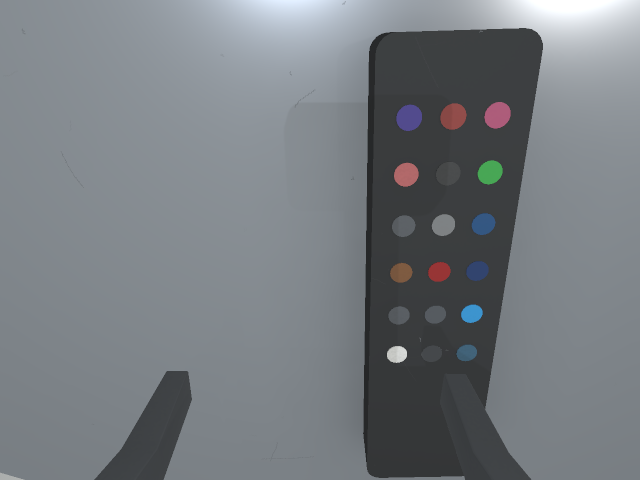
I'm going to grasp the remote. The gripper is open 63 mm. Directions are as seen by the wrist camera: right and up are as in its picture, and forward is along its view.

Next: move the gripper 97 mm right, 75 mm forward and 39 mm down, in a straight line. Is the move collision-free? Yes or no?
No
